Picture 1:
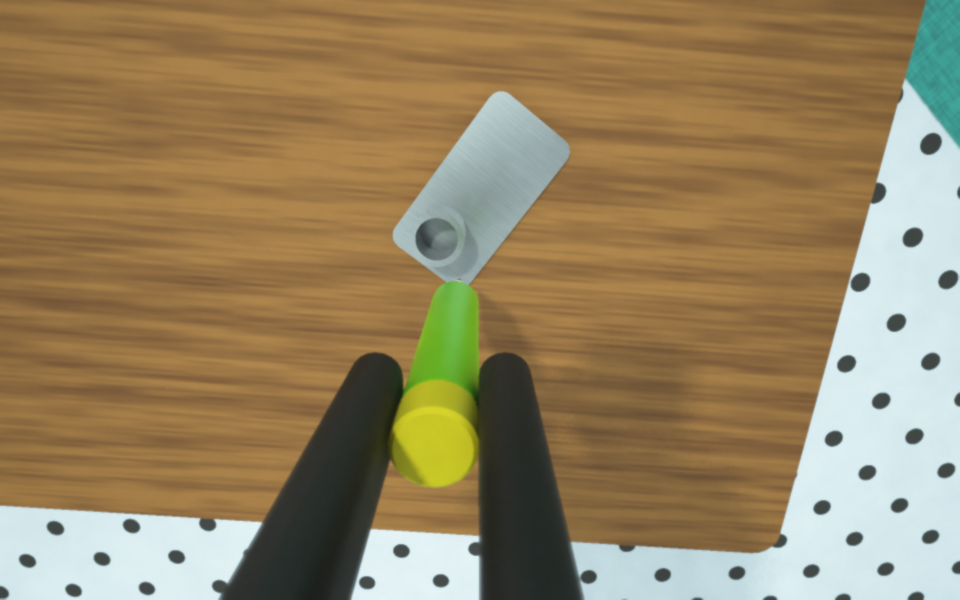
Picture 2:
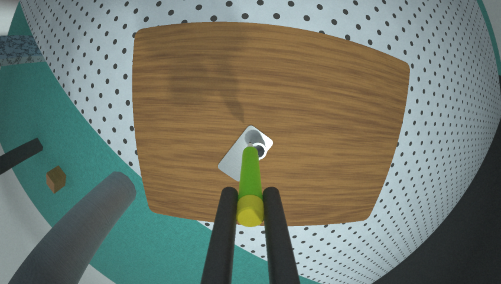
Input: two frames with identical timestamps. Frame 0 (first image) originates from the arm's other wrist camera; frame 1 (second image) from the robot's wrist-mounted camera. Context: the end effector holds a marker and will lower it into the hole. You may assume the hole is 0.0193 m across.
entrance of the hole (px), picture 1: (436, 239)
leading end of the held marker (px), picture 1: (458, 280)
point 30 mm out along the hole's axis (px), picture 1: (430, 251)
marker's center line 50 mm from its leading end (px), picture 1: (453, 312)
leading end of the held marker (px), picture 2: (250, 142)
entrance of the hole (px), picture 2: (257, 151)
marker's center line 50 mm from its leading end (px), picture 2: (250, 158)
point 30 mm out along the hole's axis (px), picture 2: (258, 160)
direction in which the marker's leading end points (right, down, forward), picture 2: [0.00, -0.32, 0.95]
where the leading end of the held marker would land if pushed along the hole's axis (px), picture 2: (250, 140)
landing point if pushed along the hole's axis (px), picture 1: (459, 275)
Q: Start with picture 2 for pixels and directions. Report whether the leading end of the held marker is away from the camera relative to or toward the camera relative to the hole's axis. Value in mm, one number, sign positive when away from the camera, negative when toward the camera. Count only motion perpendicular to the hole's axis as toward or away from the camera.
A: -17
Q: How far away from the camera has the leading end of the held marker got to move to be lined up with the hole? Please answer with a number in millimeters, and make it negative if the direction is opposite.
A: 17
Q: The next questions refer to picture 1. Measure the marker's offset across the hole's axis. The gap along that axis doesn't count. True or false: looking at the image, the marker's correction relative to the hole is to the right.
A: False
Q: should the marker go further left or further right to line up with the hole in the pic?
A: further left
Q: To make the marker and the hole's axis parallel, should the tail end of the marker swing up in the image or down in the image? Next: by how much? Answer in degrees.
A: 0°
